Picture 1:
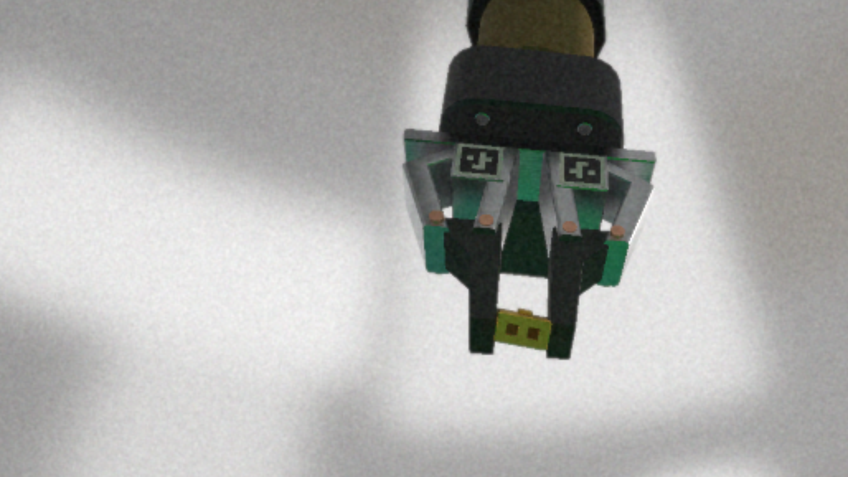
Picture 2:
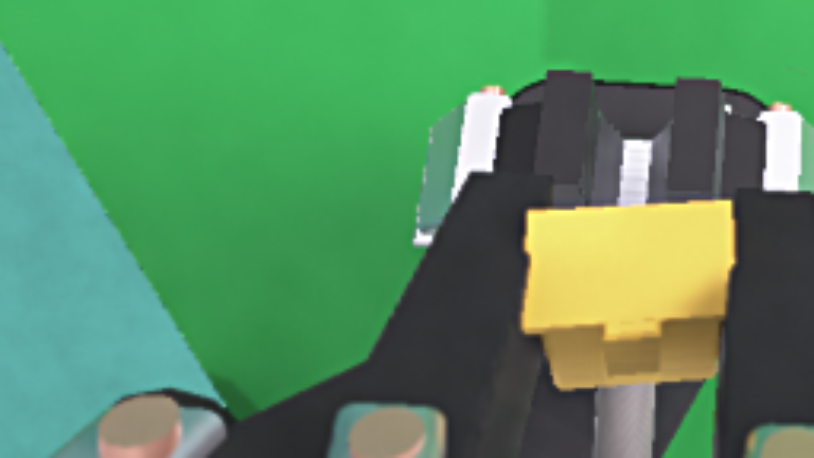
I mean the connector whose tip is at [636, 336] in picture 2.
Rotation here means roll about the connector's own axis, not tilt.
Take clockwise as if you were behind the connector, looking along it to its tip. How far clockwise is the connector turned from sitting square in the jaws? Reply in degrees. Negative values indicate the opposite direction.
-7

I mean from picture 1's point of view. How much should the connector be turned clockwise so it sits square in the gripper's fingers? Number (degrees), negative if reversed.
-7

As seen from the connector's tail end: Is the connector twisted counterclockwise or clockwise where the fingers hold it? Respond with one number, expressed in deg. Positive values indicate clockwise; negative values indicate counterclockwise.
-7

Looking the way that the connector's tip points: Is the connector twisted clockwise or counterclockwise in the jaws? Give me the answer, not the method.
Counterclockwise

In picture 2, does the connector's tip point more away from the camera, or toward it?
Away
